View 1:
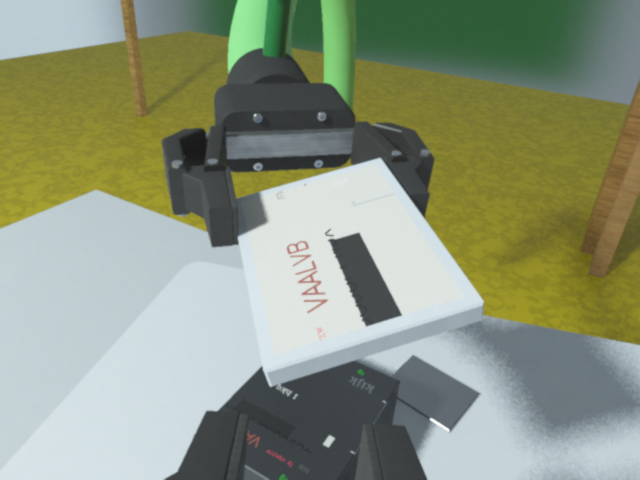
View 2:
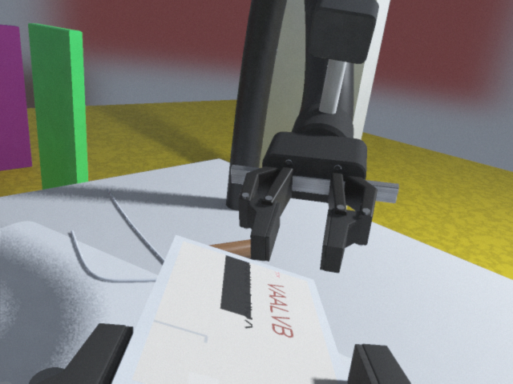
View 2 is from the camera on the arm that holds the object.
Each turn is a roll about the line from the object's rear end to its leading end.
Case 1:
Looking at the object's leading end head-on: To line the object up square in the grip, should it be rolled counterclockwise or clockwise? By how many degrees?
clockwise, 14°
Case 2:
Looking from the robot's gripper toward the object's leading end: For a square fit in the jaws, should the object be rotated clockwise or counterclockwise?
counterclockwise
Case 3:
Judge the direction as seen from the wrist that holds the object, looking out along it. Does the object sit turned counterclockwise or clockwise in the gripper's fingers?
clockwise
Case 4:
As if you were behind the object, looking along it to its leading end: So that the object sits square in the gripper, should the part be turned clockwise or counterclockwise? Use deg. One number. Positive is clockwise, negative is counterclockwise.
-14
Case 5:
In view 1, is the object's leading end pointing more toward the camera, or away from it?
toward
